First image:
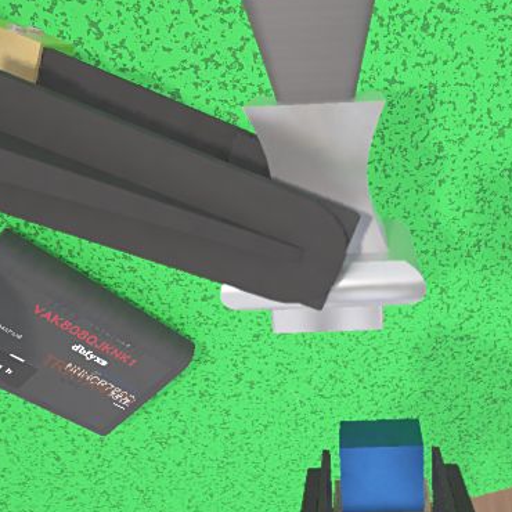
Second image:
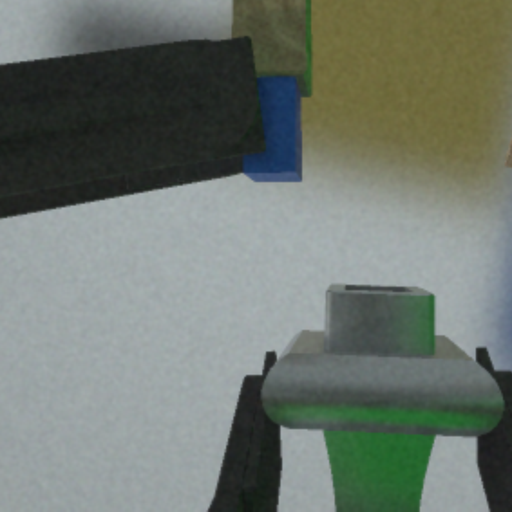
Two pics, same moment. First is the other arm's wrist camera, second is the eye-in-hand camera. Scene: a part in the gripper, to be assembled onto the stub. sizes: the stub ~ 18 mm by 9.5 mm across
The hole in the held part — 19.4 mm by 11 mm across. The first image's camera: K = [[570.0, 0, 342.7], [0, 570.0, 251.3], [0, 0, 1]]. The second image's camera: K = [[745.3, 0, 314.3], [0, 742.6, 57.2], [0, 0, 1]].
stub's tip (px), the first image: (380, 432)
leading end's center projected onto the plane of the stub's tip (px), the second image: (373, 170)
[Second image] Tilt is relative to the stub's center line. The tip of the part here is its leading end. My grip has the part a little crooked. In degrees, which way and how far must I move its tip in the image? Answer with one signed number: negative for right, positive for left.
3°
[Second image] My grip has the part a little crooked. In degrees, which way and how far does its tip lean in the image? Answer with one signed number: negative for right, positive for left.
-3°
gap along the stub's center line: 2.0 cm
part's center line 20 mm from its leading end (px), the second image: (375, 416)
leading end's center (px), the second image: (377, 288)
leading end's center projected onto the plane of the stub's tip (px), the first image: (333, 386)
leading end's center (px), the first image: (329, 314)
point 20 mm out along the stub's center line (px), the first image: (378, 352)
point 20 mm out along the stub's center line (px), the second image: (273, 286)
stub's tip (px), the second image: (274, 177)
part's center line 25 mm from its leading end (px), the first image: (323, 215)
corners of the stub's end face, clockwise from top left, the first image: (339, 420), (418, 418), (424, 445), (338, 448)
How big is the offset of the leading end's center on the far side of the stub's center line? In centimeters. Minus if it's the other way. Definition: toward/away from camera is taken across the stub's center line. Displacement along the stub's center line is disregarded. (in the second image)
-1.1
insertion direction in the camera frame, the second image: [-0.01, -0.97, 0.25]
